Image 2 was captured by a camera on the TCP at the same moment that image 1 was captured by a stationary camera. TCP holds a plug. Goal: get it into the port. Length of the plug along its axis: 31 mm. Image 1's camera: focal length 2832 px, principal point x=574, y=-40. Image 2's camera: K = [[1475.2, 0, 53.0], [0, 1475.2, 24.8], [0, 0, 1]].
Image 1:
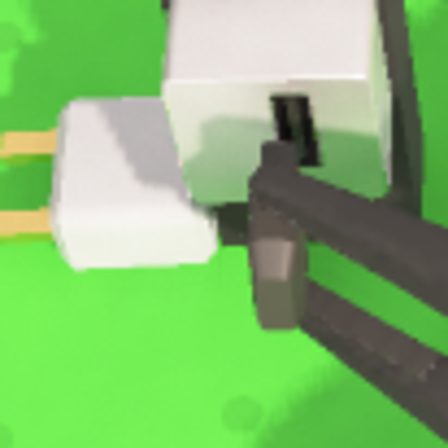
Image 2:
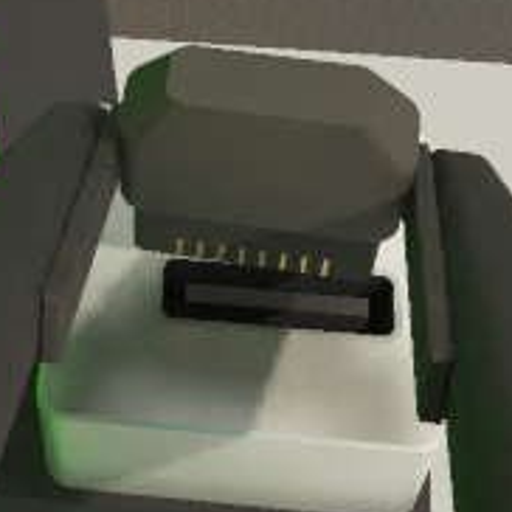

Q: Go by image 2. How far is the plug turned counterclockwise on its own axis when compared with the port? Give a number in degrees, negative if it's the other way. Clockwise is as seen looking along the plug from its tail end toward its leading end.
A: -3.9

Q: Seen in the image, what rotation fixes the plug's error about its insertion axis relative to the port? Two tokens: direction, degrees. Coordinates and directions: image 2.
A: anticlockwise 3.9

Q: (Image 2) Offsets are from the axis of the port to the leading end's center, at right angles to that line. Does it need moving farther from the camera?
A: No.

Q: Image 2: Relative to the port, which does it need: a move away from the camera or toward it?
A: toward
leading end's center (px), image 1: x=283, y=177
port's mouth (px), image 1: x=296, y=131
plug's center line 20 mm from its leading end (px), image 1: x=277, y=260
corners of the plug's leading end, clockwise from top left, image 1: x=260, y=140, x=298, y=141, x=304, y=213, x=268, y=213
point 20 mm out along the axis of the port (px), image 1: x=291, y=213
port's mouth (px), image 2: x=277, y=296
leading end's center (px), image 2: x=254, y=237
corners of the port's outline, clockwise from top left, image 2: x=164, y=257, x=393, y=276, x=394, y=337, x=159, y=317
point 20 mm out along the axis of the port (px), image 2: x=290, y=211
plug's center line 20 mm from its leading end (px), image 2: x=265, y=142
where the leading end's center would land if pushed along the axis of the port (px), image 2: x=249, y=274
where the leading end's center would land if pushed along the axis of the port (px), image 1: x=285, y=140

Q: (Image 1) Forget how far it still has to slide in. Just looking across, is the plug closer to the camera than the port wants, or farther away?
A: farther away

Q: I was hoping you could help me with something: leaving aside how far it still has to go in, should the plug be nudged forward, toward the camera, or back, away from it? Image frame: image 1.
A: forward
